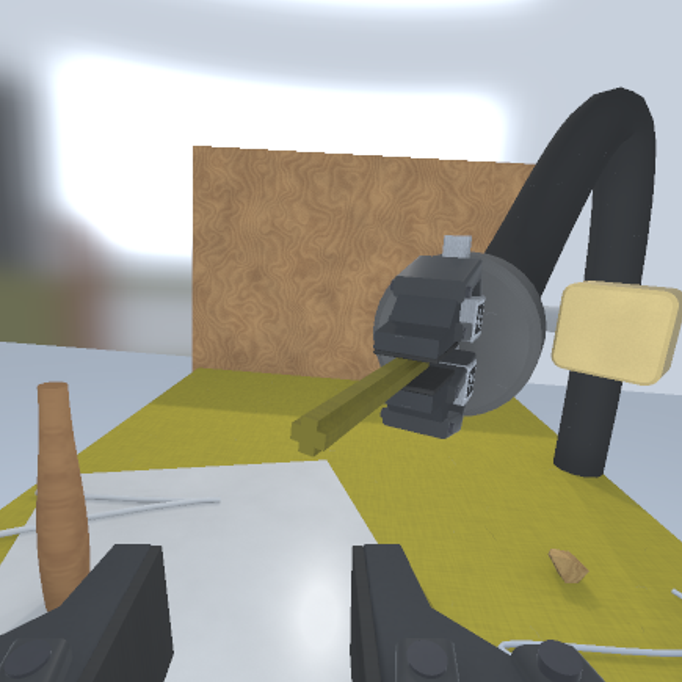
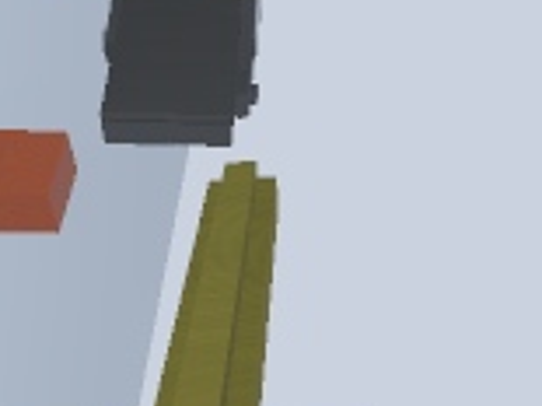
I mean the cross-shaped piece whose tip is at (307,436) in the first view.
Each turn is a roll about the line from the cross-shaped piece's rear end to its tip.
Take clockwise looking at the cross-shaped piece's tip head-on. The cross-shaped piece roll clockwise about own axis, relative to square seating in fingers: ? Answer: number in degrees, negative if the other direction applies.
5
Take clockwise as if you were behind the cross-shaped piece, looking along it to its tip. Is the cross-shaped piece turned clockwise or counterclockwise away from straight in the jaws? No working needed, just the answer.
counterclockwise
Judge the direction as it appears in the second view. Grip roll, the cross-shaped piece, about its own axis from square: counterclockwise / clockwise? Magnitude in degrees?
5 degrees counterclockwise
